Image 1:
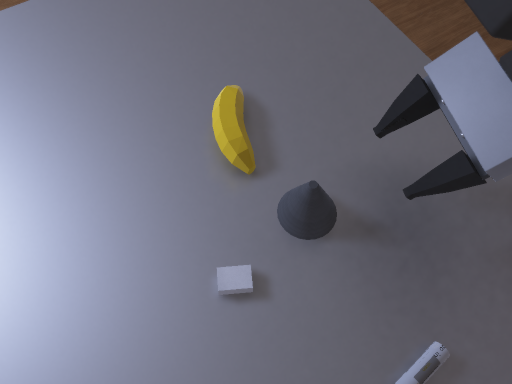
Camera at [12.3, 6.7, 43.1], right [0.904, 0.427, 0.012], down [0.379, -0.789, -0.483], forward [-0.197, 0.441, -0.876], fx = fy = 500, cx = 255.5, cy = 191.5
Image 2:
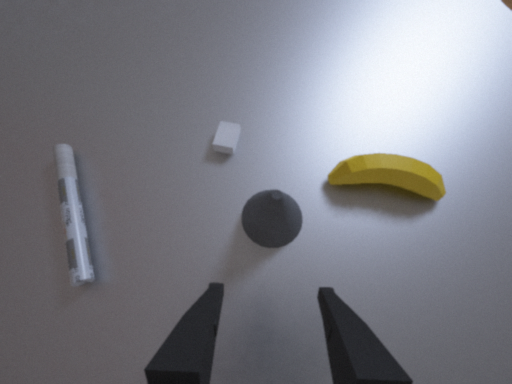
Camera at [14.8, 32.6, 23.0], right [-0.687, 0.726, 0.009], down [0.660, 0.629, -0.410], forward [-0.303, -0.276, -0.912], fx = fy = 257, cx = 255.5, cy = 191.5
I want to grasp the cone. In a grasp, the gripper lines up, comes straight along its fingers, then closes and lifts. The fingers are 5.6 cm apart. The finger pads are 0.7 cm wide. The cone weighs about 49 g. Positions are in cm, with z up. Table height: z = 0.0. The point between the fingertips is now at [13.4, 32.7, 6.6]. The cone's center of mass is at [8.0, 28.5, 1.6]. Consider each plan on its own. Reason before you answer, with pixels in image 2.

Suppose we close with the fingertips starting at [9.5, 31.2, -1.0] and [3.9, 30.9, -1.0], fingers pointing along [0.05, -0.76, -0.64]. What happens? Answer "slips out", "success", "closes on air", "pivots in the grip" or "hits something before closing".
Open fingertips: [282, 251] and [316, 207]
Their height above the table: -1.0 cm
Way in: a finger hits the table at [300, 264].
Answer: hits something before closing

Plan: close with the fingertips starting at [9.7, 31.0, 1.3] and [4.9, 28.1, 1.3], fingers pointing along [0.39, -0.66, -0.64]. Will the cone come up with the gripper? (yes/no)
Open fingertips: [281, 245] and [292, 187]
Their height above the table: 1.3 cm
Way in: clear.
The fingers overlap it by 1.0 cm from their tips.
They meet a corner or a slope.
That's too steep for friction to hold.
Answer: no
